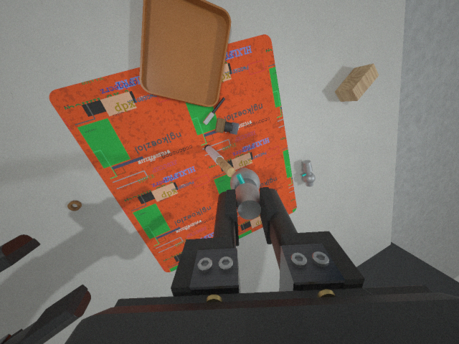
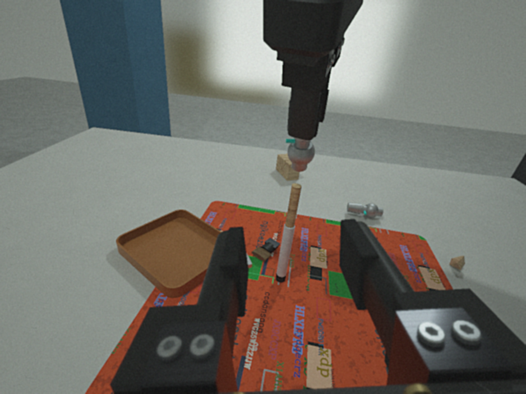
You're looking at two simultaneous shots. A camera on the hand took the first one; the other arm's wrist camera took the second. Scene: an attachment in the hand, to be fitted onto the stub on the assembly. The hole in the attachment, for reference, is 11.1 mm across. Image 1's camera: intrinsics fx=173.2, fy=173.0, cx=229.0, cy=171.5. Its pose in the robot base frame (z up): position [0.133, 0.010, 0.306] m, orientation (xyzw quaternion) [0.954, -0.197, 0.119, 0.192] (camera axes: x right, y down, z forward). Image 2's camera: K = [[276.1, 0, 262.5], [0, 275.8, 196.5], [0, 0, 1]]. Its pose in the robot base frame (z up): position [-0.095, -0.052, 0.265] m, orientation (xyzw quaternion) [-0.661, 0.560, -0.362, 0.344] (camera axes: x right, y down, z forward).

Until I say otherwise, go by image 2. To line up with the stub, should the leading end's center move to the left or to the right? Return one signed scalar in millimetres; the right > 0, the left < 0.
1
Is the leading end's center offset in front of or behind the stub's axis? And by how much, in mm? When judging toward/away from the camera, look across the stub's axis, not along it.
behind, 8 mm
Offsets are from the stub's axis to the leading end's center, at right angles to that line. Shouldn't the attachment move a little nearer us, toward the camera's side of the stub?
Yes
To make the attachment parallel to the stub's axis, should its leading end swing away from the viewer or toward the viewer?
toward
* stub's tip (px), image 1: (231, 172)
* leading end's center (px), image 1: (243, 175)
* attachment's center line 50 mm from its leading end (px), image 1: (247, 201)
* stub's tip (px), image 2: (296, 185)
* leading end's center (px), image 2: (299, 166)
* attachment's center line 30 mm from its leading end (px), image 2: (302, 143)
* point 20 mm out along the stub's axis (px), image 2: (299, 168)
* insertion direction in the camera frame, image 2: [-0.09, 0.86, 0.50]
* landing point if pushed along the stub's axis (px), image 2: (296, 182)
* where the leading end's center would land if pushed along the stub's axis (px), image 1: (237, 169)
